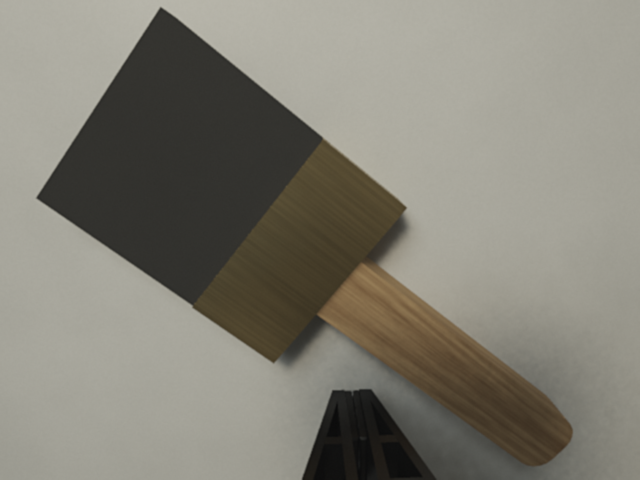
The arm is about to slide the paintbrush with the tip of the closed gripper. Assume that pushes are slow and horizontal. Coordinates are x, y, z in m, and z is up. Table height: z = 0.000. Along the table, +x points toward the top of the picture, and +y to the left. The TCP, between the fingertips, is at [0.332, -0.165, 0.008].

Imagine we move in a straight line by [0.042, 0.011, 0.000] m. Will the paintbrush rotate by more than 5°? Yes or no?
No

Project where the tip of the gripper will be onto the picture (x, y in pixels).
[311, 272]

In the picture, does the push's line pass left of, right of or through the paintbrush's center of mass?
Through it
